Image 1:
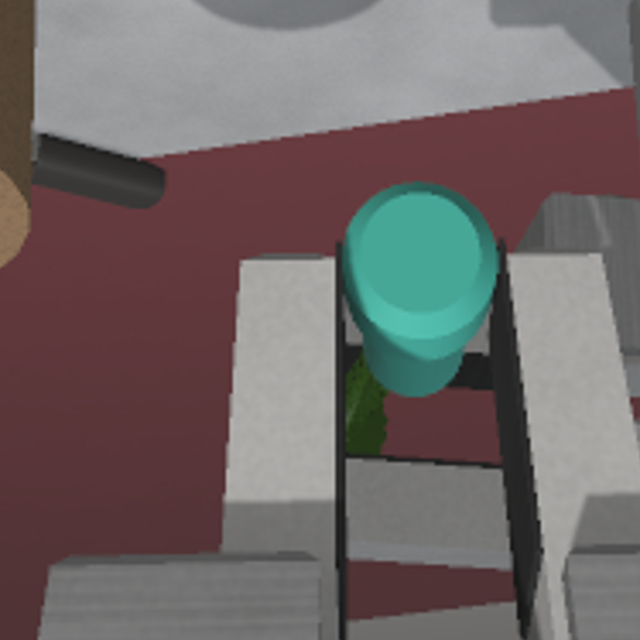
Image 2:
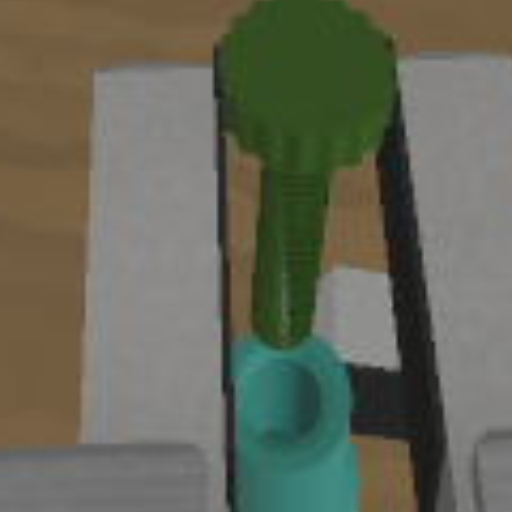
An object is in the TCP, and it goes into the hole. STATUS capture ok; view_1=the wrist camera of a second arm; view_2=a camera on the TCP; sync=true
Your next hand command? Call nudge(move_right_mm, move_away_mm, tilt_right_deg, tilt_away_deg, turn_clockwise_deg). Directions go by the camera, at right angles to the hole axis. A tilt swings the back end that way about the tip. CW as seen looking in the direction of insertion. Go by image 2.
nudge(0.4, -2.9, -2, -13, 0)
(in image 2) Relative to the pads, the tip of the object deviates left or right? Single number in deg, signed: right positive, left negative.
-4
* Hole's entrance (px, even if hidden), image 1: [413, 343]
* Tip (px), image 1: [385, 358]
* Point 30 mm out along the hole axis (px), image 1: [408, 409]
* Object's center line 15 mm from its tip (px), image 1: [357, 398]
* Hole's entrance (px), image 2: [284, 396]
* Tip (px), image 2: [281, 320]
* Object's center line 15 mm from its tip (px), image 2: [293, 194]
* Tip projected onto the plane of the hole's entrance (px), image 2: [280, 355]
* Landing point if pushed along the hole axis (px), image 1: [385, 340]
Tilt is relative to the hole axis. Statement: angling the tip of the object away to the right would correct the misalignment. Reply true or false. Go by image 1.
false
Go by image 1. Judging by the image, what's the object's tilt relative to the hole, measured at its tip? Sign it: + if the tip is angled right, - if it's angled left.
12°
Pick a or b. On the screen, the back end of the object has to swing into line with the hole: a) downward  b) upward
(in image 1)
b
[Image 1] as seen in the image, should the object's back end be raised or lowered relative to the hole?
it should be raised.
